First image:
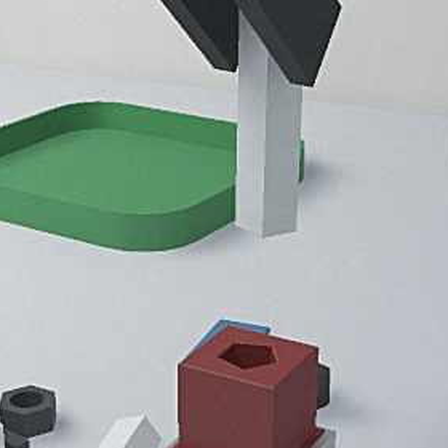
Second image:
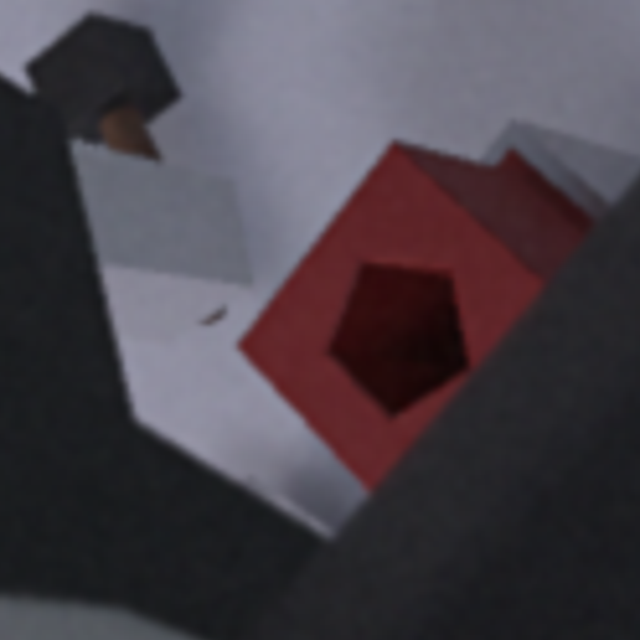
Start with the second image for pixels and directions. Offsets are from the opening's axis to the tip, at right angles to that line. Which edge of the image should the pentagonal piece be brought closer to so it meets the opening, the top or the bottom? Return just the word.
bottom

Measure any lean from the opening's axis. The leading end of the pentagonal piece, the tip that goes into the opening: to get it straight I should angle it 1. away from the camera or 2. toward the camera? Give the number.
2

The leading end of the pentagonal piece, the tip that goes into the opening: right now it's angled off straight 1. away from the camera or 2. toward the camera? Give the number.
1

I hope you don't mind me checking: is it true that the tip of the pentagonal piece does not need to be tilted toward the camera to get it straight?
No

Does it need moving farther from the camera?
No.
